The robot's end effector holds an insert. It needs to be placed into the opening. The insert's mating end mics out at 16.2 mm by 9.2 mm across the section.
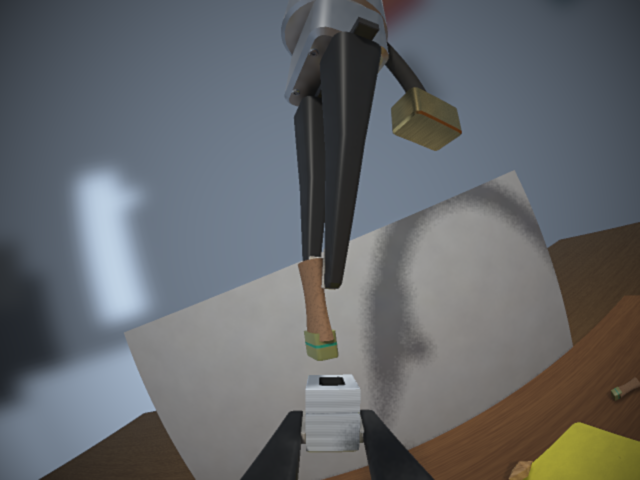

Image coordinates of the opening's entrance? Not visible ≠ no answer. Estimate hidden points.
[331, 381]
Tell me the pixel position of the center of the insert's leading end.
[322, 356]
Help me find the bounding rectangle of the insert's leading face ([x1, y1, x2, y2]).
[306, 351, 339, 361]
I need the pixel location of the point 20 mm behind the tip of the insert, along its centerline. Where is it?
[316, 309]
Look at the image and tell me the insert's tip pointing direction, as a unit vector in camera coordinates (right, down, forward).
[0.13, 0.98, -0.18]
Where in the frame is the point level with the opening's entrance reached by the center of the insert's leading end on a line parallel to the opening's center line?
[322, 376]
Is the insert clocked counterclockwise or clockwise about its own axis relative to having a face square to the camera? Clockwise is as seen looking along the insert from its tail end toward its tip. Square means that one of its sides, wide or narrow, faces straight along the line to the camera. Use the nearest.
counterclockwise
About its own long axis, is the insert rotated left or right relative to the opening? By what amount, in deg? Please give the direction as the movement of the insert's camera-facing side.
20° right
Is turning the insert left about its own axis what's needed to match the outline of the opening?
yes
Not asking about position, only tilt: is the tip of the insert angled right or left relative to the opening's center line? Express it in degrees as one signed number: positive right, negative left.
7
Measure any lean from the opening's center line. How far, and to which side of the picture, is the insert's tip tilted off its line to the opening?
7° to the right
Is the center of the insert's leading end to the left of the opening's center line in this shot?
yes
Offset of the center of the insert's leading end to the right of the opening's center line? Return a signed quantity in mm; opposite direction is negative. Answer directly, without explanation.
-3.7
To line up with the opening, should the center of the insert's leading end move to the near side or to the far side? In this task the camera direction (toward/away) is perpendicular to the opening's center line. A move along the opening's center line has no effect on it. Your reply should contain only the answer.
near side
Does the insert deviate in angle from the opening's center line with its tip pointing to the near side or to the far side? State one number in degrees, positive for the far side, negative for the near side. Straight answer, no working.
5
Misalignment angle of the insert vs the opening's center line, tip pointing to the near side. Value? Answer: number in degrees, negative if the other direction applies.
-5
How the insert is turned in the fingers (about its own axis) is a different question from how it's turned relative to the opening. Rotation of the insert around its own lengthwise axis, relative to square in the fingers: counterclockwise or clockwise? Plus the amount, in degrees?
0°
